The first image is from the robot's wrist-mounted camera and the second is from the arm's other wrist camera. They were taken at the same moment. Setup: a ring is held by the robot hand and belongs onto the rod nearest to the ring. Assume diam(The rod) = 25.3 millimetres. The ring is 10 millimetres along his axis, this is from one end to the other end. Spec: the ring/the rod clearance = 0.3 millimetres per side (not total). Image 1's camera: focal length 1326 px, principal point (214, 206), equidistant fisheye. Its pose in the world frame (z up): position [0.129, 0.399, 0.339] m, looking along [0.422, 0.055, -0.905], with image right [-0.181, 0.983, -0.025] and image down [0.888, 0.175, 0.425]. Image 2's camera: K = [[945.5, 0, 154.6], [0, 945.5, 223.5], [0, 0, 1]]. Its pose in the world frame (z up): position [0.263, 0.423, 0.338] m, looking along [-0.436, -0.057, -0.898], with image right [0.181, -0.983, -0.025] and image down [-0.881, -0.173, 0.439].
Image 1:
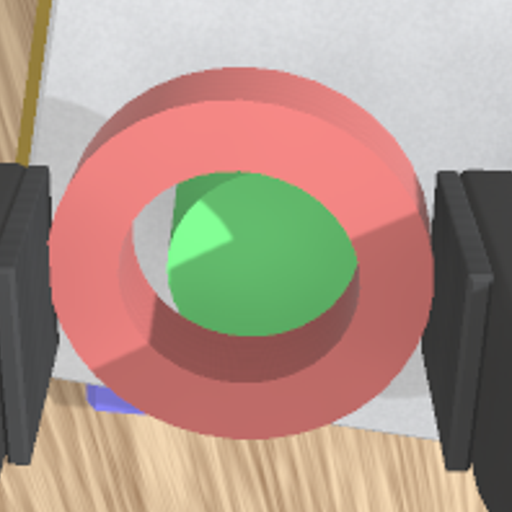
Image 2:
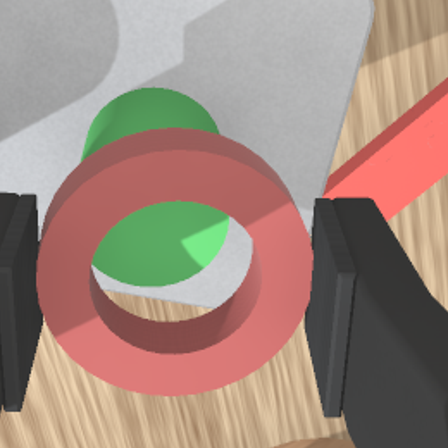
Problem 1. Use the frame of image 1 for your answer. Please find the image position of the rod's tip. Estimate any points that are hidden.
(276, 270)
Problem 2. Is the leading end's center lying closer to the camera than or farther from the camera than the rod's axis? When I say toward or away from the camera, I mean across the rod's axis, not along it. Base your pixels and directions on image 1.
closer
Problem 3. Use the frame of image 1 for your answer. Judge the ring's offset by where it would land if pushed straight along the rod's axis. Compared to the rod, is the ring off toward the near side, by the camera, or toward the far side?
Toward the near side, 5.1 mm.
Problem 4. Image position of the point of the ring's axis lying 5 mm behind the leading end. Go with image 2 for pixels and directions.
(173, 265)
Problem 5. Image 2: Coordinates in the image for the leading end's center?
(171, 251)
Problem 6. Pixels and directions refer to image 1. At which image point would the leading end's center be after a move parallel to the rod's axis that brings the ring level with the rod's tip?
(246, 231)
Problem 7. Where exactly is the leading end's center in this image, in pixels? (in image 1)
(246, 238)
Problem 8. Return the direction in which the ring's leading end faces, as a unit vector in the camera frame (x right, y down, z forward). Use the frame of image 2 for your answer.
[-0.05, -0.42, 0.91]
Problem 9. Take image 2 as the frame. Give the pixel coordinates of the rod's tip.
(149, 217)
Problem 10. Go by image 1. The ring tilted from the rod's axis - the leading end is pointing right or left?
right
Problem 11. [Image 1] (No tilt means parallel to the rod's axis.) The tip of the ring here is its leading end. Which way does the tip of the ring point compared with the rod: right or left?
Right
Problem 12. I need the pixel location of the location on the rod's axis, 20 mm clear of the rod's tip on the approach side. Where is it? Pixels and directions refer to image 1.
(279, 362)
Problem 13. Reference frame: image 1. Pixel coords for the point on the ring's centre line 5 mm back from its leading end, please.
(242, 260)
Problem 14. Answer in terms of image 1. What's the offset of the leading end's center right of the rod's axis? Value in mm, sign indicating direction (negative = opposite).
-3.4
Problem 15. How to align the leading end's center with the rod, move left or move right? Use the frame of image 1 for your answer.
right
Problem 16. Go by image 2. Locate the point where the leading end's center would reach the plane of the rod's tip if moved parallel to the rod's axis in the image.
(171, 245)
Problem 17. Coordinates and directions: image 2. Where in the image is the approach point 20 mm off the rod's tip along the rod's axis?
(144, 280)
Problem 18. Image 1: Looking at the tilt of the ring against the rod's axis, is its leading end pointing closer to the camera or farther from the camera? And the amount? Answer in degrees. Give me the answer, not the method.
closer, 1 deg
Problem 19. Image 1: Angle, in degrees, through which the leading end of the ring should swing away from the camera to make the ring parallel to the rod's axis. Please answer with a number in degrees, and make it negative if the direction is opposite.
1
